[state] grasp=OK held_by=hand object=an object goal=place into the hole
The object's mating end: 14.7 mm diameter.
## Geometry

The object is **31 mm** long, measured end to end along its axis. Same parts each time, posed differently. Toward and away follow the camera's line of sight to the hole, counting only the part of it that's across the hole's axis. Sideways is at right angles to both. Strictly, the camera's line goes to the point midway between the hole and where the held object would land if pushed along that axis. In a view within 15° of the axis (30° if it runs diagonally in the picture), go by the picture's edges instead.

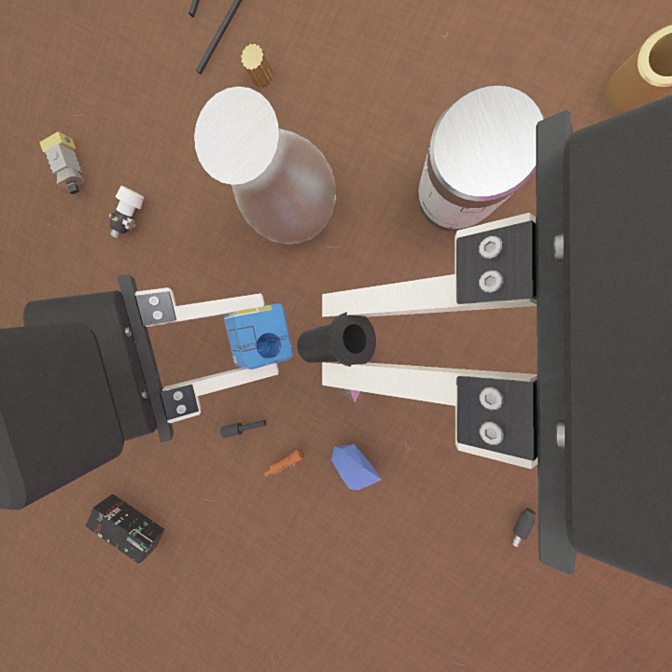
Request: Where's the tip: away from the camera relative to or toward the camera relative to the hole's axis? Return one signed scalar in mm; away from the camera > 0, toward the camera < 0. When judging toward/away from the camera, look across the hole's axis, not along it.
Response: -5.0
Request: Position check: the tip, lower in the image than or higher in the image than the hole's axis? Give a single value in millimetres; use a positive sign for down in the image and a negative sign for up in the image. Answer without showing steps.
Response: -0.2
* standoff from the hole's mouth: 64.3 mm

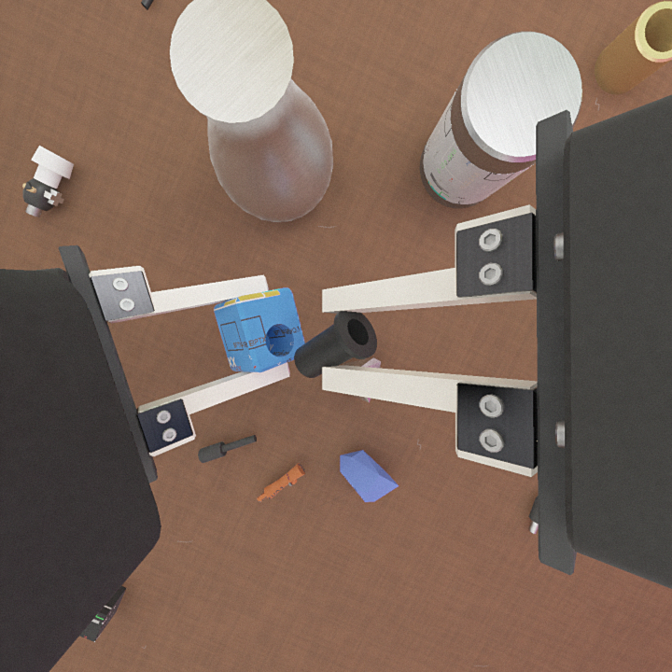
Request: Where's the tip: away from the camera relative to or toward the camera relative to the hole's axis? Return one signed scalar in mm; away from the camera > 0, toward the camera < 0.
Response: -2.1
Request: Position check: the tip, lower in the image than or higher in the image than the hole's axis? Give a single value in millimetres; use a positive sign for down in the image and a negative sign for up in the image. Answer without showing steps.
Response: 10.4
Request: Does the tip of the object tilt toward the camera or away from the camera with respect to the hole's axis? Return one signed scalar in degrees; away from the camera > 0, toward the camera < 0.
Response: -1
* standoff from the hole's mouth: 24.3 mm

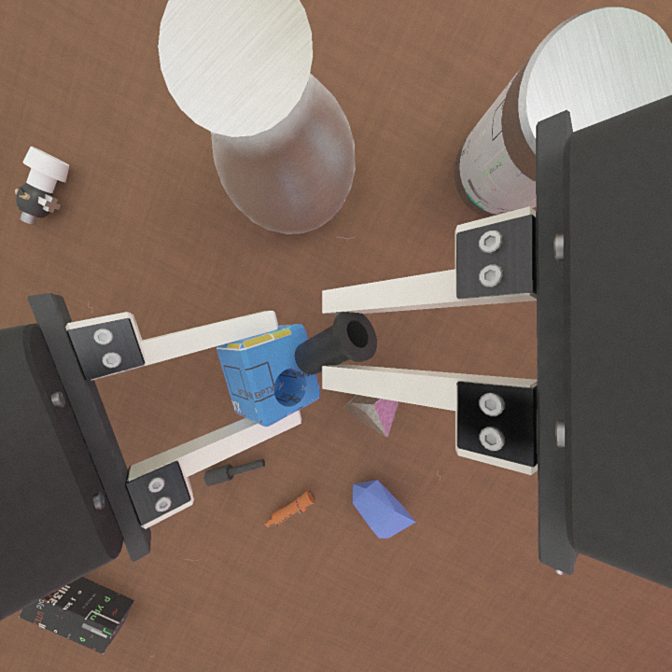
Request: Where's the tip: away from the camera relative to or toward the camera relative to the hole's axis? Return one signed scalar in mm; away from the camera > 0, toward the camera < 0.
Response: 3.2
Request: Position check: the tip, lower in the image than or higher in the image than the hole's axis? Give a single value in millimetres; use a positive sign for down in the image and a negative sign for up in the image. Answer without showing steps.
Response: -13.4
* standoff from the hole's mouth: 5.2 mm

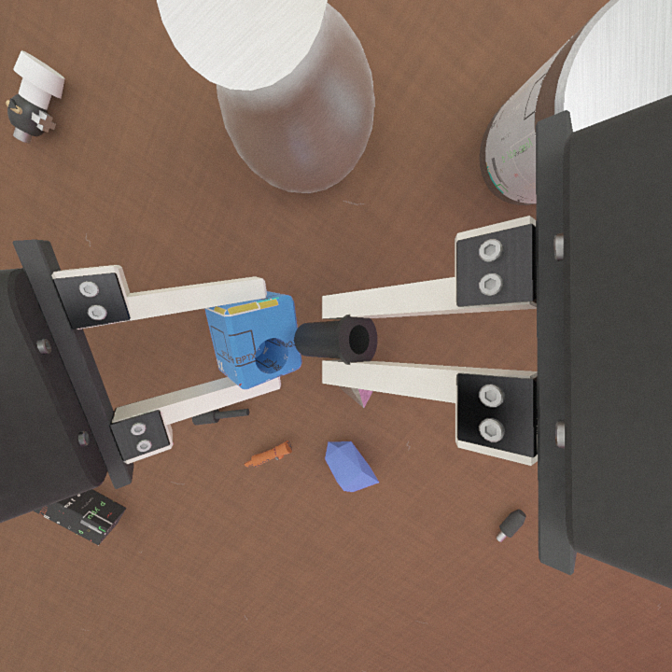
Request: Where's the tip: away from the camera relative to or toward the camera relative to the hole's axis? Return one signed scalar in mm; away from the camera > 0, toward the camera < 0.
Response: 5.5
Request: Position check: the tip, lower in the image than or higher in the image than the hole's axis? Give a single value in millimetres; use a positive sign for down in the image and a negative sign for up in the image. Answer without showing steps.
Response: -12.9
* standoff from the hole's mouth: 11.9 mm

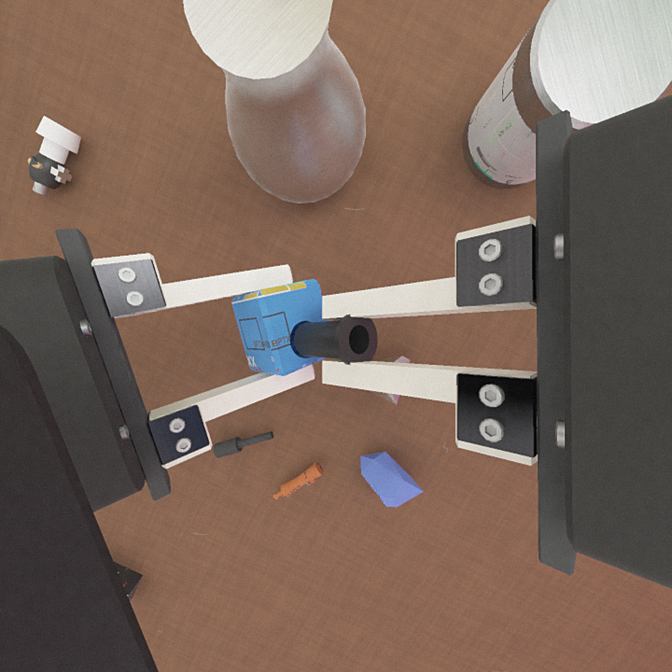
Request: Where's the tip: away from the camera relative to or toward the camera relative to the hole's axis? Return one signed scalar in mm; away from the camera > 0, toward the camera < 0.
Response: 0.0
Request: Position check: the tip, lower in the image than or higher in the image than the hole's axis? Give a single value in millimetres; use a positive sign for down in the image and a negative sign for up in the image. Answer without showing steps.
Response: 0.0
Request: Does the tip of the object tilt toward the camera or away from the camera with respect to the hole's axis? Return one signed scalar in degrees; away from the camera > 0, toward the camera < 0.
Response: 0
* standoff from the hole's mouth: 1.7 mm
